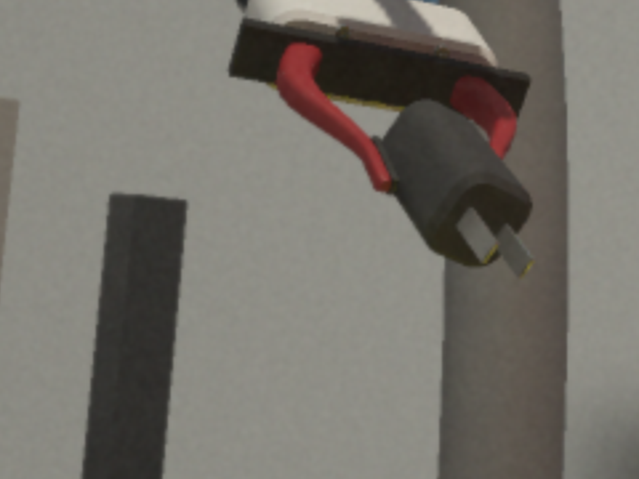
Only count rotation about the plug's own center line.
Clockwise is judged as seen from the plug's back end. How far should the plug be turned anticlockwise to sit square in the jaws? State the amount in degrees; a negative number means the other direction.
-18
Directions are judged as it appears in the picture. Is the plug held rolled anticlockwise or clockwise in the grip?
clockwise
